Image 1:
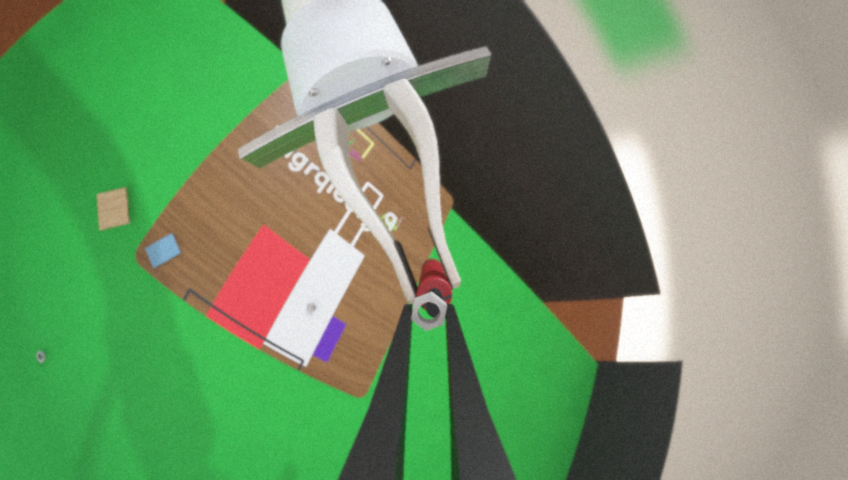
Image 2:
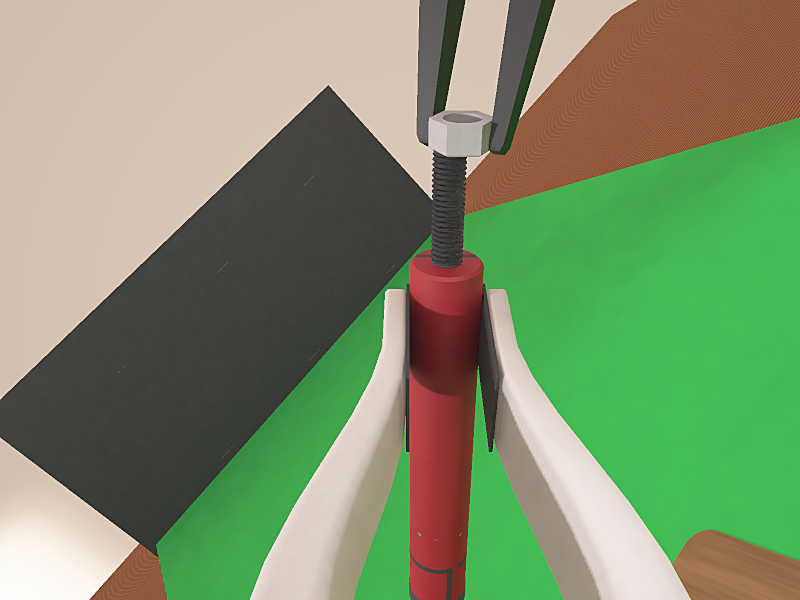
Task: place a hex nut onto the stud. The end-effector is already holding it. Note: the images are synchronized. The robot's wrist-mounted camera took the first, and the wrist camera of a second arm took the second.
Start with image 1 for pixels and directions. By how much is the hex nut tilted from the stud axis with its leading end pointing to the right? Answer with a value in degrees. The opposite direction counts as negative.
0.0
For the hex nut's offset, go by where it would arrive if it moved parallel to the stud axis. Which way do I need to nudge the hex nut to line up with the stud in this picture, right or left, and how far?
Right, 2.0 mm
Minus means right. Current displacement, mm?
2.0 mm
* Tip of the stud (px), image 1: [435, 309]
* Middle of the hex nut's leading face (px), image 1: [429, 308]
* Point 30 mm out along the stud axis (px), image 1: [438, 342]
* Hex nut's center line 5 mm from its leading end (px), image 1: [428, 312]
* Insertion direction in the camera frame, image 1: [0.02, -0.02, 1.00]
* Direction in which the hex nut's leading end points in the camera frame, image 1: [0.02, -0.02, 1.00]
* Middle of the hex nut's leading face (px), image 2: [461, 148]
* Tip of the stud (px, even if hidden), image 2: [450, 147]
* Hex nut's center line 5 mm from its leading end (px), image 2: [462, 118]
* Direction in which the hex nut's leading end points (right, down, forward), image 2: [0.00, 0.87, 0.49]
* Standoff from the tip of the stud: 0.1 mm
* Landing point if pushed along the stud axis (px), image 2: [461, 149]
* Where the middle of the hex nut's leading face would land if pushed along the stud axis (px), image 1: [429, 308]
